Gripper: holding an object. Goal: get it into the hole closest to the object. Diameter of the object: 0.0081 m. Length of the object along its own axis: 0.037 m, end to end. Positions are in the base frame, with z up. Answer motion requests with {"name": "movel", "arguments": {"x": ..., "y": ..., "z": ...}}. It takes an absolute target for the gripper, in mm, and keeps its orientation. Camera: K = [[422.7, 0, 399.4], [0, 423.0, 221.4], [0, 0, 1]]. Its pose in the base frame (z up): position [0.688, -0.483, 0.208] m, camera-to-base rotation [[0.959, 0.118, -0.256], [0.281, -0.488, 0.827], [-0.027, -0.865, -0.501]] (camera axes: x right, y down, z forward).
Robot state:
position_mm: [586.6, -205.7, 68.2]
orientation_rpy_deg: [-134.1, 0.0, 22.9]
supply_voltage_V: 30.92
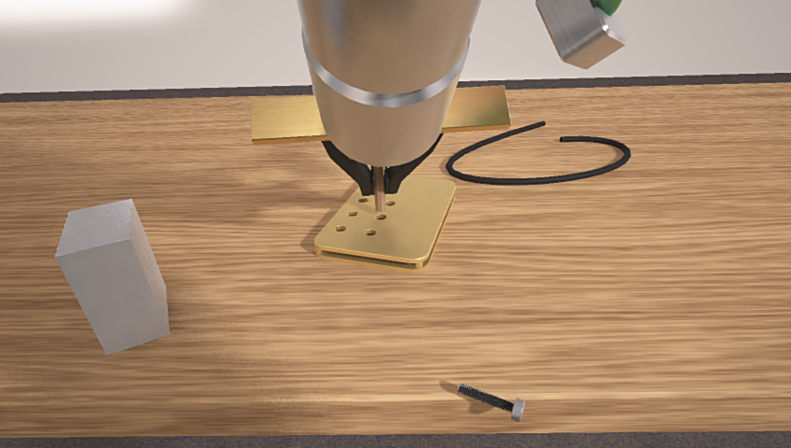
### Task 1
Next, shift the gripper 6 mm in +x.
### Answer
{"name": "movel", "arguments": {"x": 592.6, "y": -205.7, "z": 68.2}}
